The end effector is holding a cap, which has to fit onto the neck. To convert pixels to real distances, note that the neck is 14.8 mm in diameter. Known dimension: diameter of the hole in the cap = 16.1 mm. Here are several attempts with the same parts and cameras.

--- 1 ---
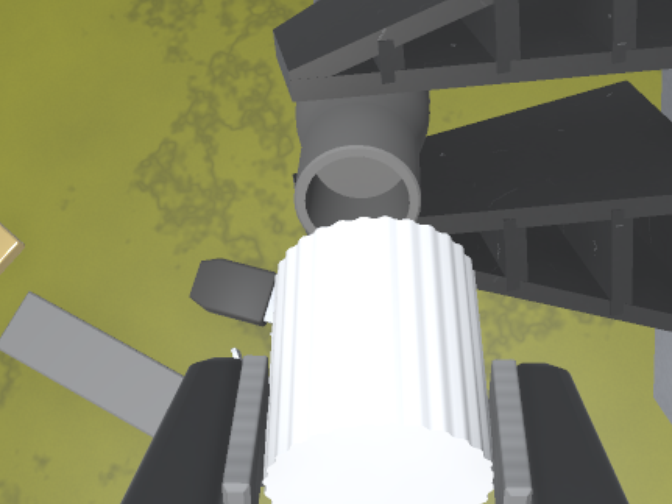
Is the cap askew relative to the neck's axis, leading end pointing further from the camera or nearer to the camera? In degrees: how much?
nearer, 16.6 deg
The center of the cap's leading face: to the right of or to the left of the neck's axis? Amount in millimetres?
right, 2.4 mm

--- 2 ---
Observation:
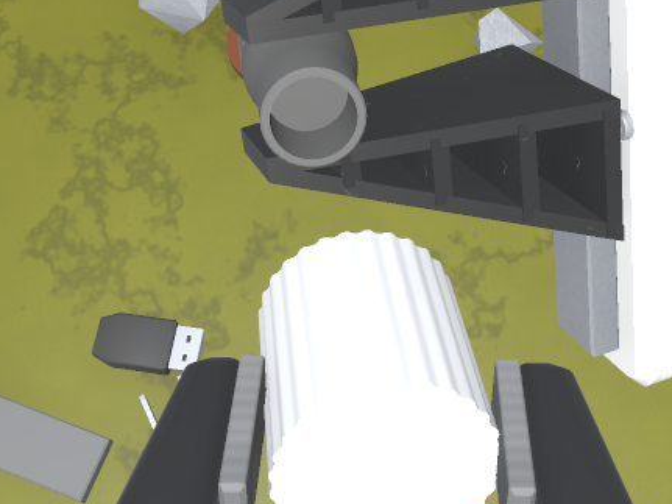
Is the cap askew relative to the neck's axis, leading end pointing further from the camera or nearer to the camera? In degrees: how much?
nearer, 6.6 deg

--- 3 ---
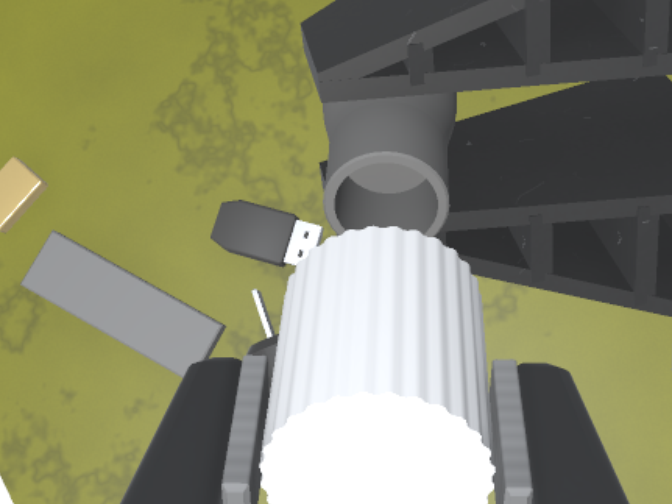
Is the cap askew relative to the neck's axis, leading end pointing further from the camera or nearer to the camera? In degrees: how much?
0.0 deg

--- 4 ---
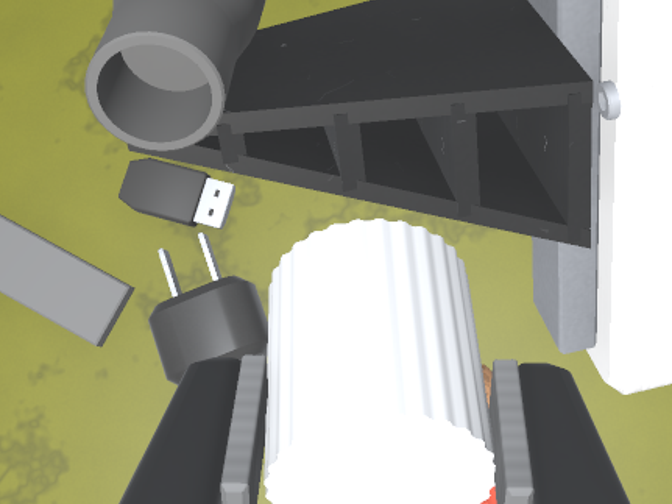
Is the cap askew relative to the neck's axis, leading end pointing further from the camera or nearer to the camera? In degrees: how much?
nearer, 6.9 deg
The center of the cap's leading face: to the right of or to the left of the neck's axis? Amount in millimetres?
right, 26.1 mm
